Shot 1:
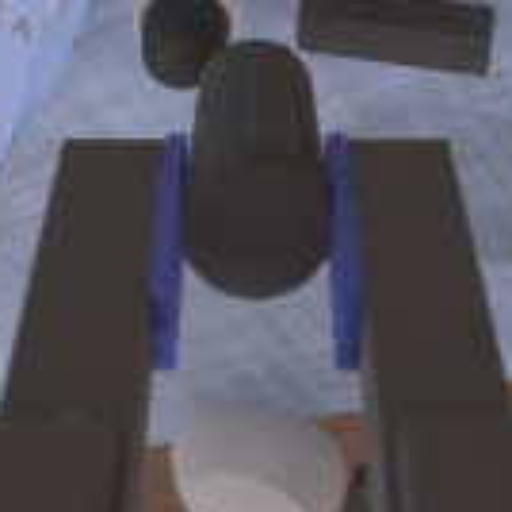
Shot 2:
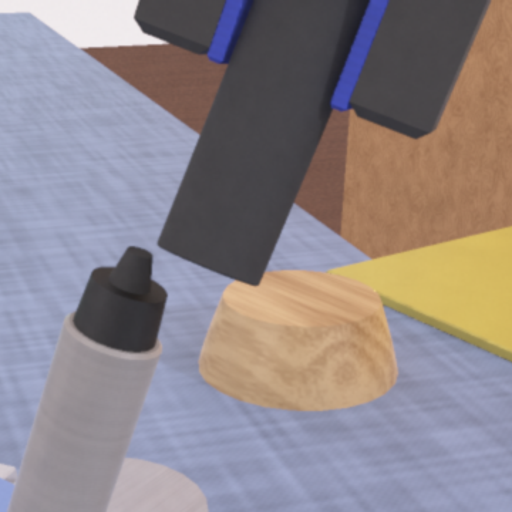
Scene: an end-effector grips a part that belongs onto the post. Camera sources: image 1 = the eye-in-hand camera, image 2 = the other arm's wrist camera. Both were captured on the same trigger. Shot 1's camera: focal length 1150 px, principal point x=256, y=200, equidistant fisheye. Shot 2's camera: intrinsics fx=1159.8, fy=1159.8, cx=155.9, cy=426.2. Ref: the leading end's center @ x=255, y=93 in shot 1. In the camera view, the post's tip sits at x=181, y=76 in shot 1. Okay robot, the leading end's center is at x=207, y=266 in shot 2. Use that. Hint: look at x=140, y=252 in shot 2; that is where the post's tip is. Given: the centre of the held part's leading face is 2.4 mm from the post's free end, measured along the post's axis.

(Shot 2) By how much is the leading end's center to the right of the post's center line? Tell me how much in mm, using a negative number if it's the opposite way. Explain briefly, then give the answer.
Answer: Leading end at x=207, y=266, post at x=140, y=252
Gap along the axis ≈ 2.4 mm
Pushed straight on, it lands at x=201, y=281
Its miss has a component of 67.9 px right
Scale that way ≈ 7.07 px/mm
Offset = 67.9 / 7.07 = 9.6 mm
Answer: 9.6

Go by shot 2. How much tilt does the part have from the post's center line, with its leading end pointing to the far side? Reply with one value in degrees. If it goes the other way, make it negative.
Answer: -15

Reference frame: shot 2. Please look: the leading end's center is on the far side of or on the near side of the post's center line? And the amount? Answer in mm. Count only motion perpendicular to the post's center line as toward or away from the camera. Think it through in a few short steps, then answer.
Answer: Shot 2: leading end at x=207, y=266, post at x=140, y=252
Shot 1: leading end at x=255, y=93, post at x=181, y=76
Let g be the gap along the axis, d the offset away from shot 2's camera, and s the offset to the right in shot 2
s ≈ 9.6 mm
In shot 2 it looks 1.1 mm out along the axis: 0.95 g + 0.32 d - 0.01 s = 1.1
In shot 1 it looks 1.3 mm out along the axis: 0.56 g - 0.78 d - 0.27 s = 1.3
Solving: g = 2.4 mm, d = -3.3 mm
Answer: near side, 3.3 mm

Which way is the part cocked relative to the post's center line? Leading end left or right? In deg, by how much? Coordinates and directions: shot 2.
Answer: left, 3 degrees
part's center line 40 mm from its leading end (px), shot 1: x=256, y=223
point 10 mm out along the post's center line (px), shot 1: x=177, y=120
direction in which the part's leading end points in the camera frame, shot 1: [0.00, -0.41, 0.91]
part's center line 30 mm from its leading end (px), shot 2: x=292, y=57
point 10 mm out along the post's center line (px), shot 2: x=161, y=186
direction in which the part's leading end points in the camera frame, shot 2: [-0.37, 0.91, 0.19]
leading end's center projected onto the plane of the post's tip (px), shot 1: x=255, y=83

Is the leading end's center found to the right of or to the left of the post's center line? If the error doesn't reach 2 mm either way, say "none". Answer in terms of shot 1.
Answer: right
